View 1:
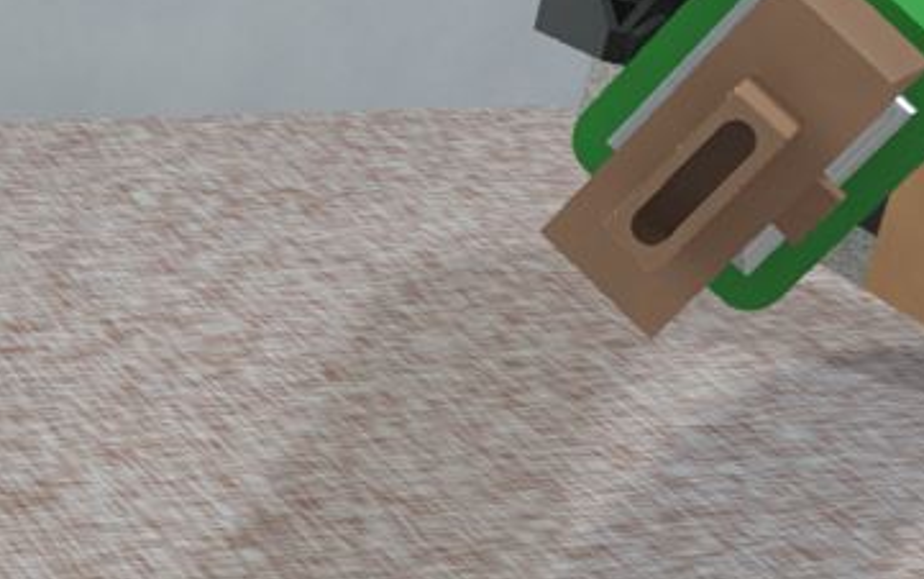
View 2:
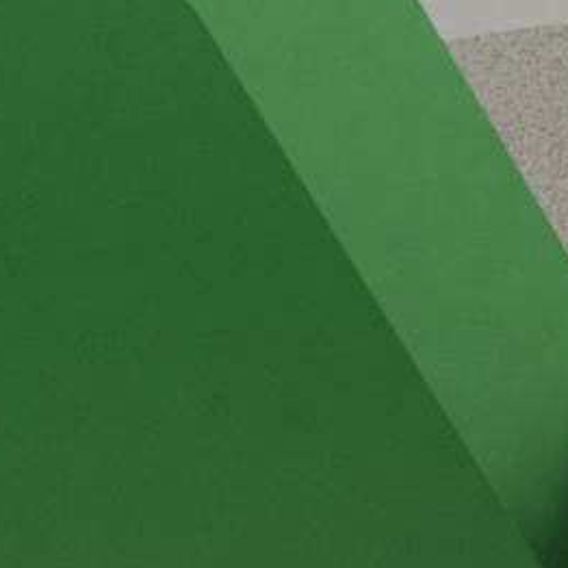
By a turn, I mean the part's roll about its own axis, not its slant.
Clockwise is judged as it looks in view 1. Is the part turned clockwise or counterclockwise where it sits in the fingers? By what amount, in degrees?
clockwise, 29 degrees
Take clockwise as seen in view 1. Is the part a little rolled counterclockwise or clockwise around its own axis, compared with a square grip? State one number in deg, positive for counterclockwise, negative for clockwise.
-29
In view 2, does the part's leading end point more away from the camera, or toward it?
away
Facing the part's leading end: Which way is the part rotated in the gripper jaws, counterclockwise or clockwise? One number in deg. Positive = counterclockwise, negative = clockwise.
-29
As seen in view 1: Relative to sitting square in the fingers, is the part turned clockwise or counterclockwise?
clockwise
